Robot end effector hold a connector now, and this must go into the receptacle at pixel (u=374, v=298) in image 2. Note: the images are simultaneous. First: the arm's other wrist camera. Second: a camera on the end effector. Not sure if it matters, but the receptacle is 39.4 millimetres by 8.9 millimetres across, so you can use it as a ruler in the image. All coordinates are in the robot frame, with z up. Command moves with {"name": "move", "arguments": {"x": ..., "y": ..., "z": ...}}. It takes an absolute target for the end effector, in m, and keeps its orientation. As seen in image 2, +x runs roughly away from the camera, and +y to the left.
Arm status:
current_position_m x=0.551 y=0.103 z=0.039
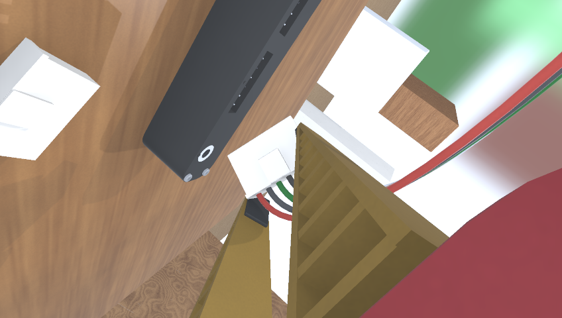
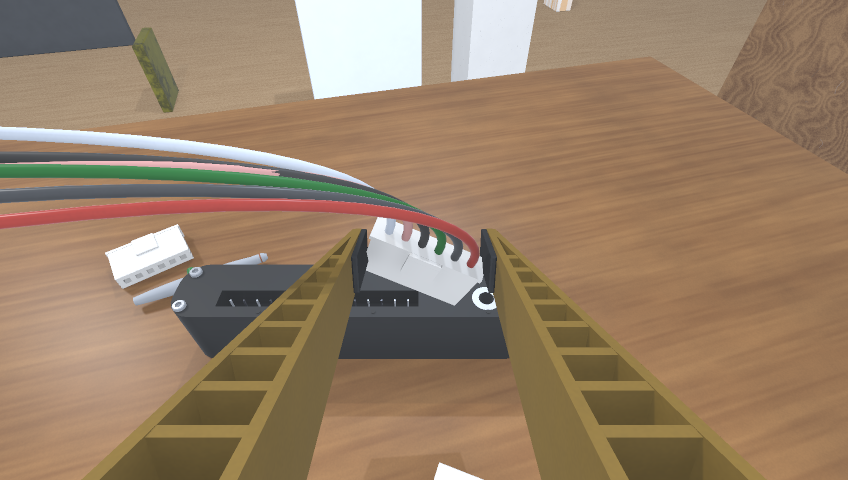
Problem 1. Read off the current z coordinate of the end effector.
0.039

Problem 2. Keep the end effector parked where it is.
{"name": "move", "arguments": {"x": 0.551, "y": 0.103, "z": 0.039}}

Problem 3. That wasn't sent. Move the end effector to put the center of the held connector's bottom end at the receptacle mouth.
{"name": "move", "arguments": {"x": 0.560, "y": 0.120, "z": 0.014}}
